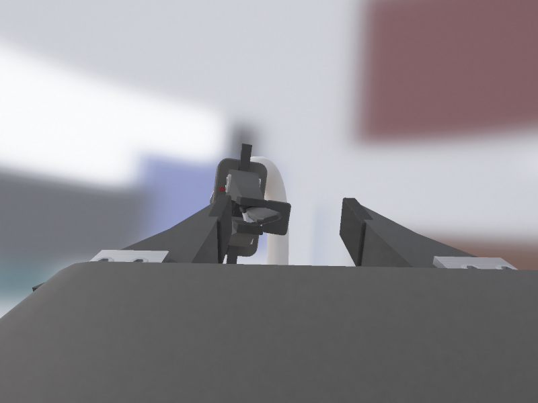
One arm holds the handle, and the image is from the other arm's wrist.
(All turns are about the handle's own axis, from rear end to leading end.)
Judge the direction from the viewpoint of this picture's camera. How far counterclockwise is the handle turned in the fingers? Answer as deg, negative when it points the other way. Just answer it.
22.5

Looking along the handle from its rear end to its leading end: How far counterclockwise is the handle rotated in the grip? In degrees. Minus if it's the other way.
-22.5

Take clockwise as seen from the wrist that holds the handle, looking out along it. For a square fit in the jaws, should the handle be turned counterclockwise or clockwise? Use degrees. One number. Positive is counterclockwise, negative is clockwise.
22.5
